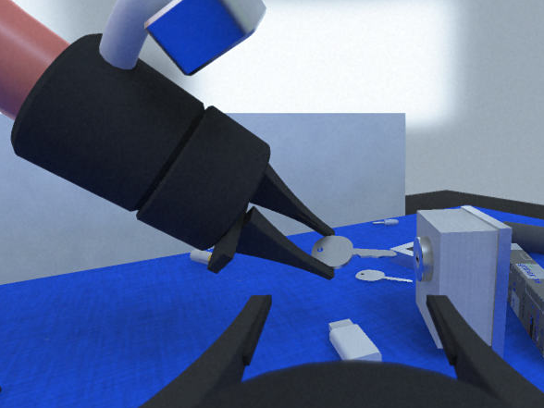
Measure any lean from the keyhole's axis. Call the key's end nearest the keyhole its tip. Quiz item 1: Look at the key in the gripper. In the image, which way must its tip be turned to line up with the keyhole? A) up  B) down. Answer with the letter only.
A
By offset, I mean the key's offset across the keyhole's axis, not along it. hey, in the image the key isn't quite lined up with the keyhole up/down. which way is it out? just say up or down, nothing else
up
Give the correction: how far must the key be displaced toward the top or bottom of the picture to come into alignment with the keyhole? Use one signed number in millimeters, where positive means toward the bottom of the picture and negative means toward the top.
+3.1 mm
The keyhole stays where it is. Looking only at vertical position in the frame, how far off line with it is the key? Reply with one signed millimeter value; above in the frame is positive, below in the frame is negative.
+3.1 mm
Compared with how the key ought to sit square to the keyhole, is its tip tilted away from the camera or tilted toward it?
Toward it
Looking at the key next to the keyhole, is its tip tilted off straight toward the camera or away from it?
Its tip is tilted off toward the camera.
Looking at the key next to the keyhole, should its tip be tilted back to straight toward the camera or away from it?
Its tip should be tilted back away from the camera.
